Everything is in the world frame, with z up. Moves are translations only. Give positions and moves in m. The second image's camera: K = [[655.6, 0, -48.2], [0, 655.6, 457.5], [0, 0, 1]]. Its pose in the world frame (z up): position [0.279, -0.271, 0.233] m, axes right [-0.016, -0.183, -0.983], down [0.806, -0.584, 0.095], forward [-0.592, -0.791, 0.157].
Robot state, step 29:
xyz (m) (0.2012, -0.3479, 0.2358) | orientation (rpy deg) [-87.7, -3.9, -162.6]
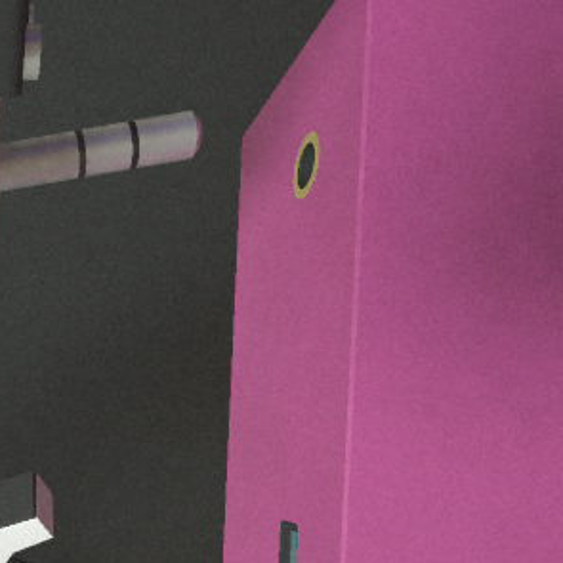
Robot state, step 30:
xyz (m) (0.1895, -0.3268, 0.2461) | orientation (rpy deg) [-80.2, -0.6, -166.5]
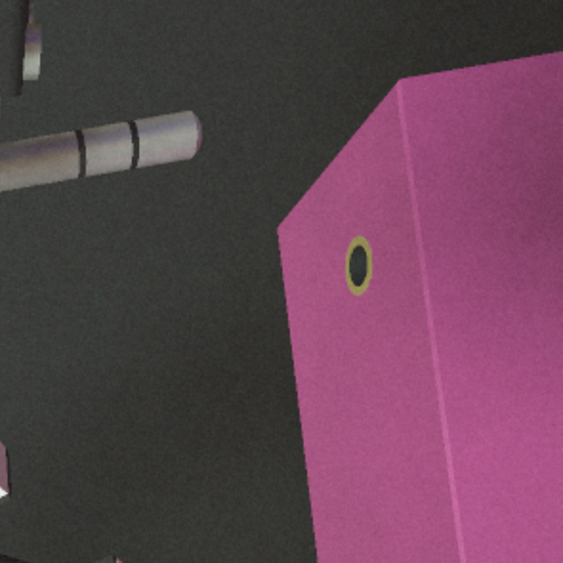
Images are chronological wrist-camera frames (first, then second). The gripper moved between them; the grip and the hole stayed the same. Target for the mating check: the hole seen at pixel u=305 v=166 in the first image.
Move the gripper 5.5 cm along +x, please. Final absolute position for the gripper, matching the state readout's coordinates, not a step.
(0.2445, -0.3268, 0.2461)
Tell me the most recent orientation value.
[-80.2, -0.6, -166.5]
